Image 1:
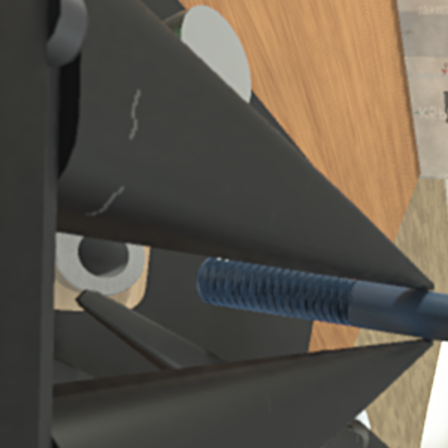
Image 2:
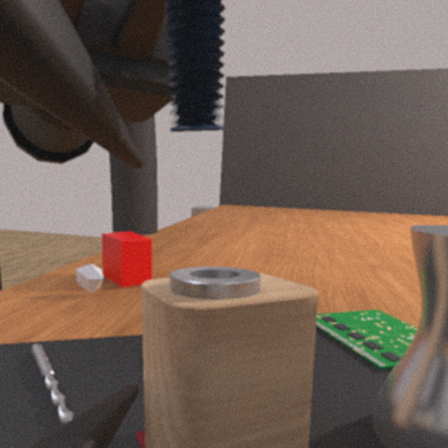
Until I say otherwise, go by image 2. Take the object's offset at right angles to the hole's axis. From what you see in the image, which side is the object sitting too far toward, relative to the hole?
The left
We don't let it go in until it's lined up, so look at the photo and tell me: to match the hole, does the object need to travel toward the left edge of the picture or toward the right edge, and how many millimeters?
Toward the right edge, 6 mm
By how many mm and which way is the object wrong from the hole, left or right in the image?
6 mm left
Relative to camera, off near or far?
Near
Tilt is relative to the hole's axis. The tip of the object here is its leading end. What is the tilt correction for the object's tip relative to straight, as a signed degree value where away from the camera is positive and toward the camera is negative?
-10°
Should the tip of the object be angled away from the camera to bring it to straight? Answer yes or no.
no
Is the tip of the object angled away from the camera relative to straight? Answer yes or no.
yes
